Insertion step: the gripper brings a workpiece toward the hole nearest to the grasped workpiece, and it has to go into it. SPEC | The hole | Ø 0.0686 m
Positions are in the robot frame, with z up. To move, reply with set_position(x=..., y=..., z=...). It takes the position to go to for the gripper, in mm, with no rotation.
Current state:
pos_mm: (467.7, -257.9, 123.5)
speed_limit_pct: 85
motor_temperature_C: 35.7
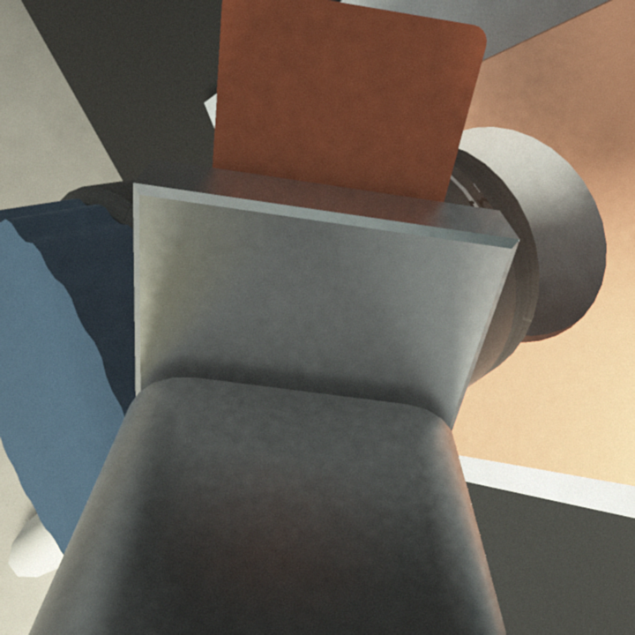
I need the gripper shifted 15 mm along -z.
set_position(x=467.7, y=-257.9, z=108.5)
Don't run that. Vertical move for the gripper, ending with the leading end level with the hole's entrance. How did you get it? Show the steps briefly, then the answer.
Now at (467.7, -257.9, 123.5)
Move by (0.0, 0.0, -41.3)
x: 467.7 + 0.0 = 467.7
y: -257.9 + 0.0 = -257.9
z: 123.5 - 41.3 = 82.2
Answer: set_position(x=467.7, y=-257.9, z=82.2)
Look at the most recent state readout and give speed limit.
85%
